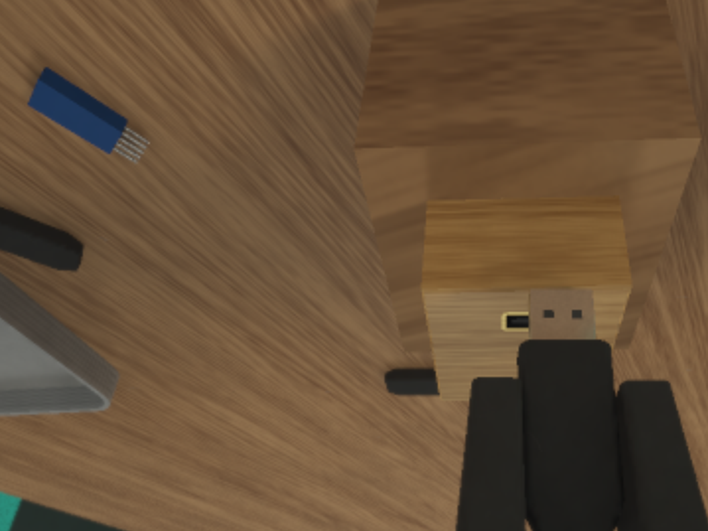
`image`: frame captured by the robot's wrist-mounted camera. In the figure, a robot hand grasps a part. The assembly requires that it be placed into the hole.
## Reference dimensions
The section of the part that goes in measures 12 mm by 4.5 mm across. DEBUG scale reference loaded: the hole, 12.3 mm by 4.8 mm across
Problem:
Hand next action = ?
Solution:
Tilt the part's rear end 6° toward the camera, pivoting on its tip. Turn it 3° counterclockwise, as seen from its rear end. Move the part 5 mm left and 12 mm away from the camera. Then push it straight in.
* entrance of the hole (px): [534, 321]
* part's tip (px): [559, 295]
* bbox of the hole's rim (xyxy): [505, 313, 563, 328]
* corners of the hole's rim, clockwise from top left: [505, 314], [563, 313], [561, 327], [505, 328]
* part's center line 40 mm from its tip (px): [570, 496]
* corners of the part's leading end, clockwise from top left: [529, 288], [592, 288], [588, 301], [527, 301]
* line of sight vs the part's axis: 57°
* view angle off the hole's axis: 52°
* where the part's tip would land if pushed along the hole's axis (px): [558, 281]
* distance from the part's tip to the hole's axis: 13 mm
